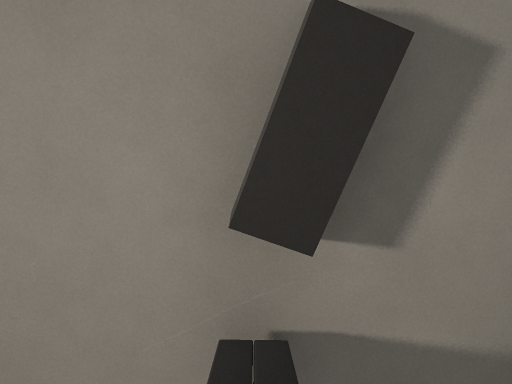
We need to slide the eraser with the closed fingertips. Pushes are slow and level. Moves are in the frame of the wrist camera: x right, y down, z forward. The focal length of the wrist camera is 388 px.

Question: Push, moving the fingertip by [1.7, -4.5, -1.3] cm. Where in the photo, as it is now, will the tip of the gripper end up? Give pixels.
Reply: [322, 216]

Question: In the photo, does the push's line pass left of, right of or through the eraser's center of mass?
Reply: Right of it

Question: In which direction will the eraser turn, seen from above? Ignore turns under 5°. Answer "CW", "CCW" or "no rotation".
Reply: CCW

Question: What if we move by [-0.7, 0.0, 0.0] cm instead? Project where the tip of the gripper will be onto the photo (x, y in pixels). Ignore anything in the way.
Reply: [228, 373]
